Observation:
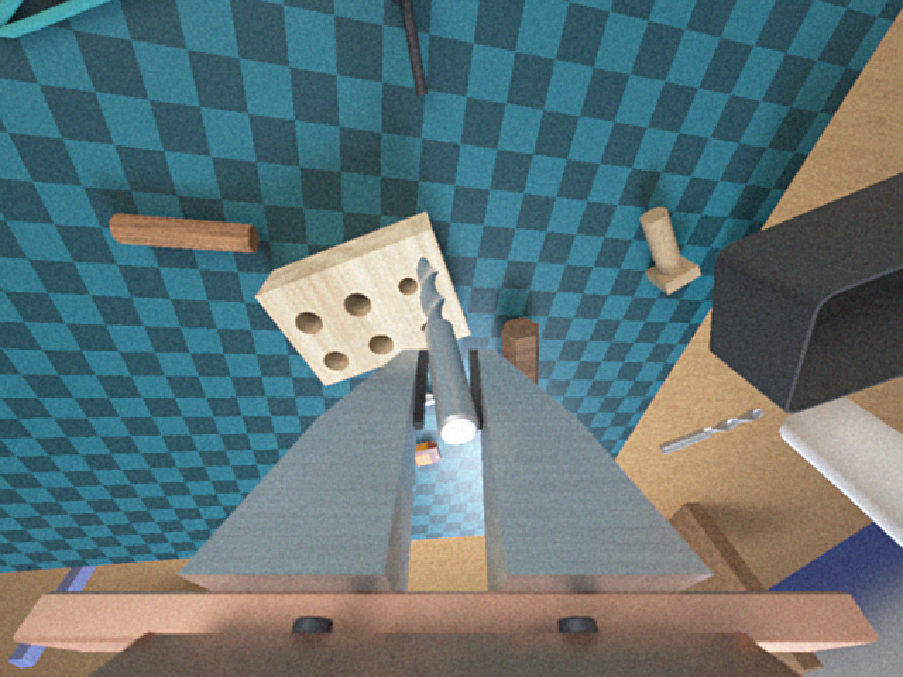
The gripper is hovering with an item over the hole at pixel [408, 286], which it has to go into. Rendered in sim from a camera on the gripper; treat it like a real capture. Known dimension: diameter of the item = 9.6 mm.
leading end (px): (426, 265)
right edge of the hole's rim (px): (417, 285)
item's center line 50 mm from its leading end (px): (437, 324)
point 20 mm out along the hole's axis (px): (409, 306)
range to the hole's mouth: 17.5 cm
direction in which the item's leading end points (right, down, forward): [-0.14, -0.57, 0.81]
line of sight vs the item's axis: 23.1°
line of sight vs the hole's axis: 26.3°
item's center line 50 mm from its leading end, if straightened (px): (437, 325)
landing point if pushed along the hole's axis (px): (424, 256)
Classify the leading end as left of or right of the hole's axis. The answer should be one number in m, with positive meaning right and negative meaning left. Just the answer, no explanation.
+0.0098
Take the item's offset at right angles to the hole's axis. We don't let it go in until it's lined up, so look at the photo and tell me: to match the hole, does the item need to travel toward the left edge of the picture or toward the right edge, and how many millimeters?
Toward the left edge, 9.8 mm
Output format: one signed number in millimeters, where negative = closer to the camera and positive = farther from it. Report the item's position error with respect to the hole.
-14.7
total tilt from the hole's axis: 0.2°
